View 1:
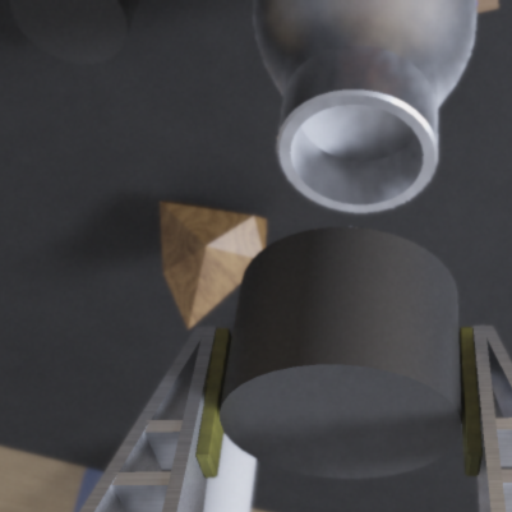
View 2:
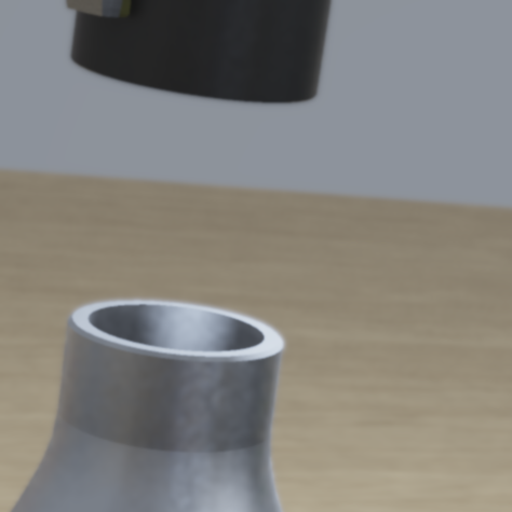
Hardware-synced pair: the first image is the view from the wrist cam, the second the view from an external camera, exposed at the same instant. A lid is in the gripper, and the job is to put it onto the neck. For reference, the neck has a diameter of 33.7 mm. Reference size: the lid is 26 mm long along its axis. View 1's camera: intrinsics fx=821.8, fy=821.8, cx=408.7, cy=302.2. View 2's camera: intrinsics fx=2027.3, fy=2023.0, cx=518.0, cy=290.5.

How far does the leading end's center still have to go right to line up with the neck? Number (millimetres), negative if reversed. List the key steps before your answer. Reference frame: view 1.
Leading end at (349, 297), neck at (357, 157)
Gap along the axis ≈ 39.4 mm
Pushed straight on, it lands at (358, 147)
Its miss has a component of 0.6 px right
Scale that way ≈ 4.84 px/mm
Offset = 0.6 / 4.84 = 0.1 mm
So: -0.1
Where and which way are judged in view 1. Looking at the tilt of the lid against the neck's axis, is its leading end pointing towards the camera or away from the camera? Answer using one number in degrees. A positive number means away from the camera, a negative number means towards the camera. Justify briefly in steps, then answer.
Leading end at (349, 297)
20 mm back along its center line: (343, 396)
If it were straight, that would be at (344, 394)
The difference has a component of 2.1 px away from the camera
At about 3.26 px/mm, that's 2.1 / 3.26 = 0.6 mm
Its tail end leans asin(0.6 / 20) = 2° that way, so its leading end points towards the camera
So: -2
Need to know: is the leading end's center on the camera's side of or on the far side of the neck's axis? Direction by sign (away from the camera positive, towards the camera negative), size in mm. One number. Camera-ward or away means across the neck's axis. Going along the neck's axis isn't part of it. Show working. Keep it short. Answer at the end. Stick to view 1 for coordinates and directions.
View 1: leading end at (349, 297), neck at (357, 157)
View 2: leading end at (194, 76), neck at (177, 327)
Let g be the gap along the axis, d the offset away from view 1's camera, and s the offset to the right in view 1
s ≈ 0.1 mm
In view 1 it looks 24.2 mm out along the axis: 0.67 g + 0.74 d = 24.2
In view 2 it looks 38.8 mm out along the axis: 0.97 g - 0.18 d + 0.17 s = 38.8
Solving: g = 39.4 mm, d = -3.0 mm
So: -3.0
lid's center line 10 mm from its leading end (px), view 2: (203, 12)
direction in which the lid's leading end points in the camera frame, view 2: [-0.17, 0.96, 0.23]
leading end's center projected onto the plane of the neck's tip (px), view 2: (164, 322)
